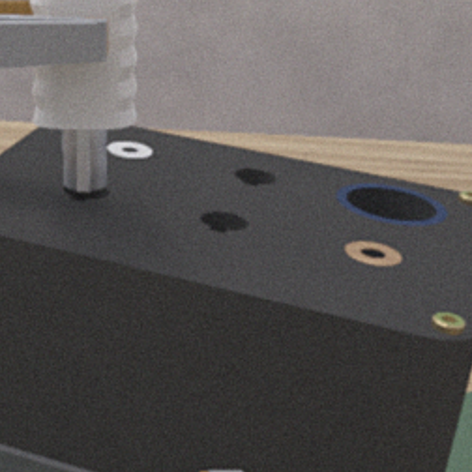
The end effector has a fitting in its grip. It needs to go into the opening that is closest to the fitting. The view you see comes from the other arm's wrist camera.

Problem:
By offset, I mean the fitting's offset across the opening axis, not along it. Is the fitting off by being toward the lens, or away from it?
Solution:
Toward the lens, 8.0 mm.
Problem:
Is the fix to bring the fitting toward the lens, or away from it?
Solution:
Away from the lens, 8.0 mm.
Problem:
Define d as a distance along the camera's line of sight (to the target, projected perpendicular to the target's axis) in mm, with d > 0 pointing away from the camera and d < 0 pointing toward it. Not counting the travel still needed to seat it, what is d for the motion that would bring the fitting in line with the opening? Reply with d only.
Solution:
8.0
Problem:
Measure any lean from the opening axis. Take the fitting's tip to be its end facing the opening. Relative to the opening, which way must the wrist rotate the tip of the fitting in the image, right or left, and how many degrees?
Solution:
Left, 6 degrees
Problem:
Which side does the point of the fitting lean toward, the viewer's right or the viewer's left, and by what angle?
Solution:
The viewer's right, 6°
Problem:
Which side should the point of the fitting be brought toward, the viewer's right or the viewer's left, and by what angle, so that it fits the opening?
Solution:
The viewer's left, 6°
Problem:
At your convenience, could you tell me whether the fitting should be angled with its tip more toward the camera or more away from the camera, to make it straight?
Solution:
Away
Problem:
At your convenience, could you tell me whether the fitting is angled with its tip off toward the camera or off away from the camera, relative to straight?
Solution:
Toward
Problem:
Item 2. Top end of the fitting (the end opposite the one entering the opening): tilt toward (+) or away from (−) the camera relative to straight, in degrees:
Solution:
-4°
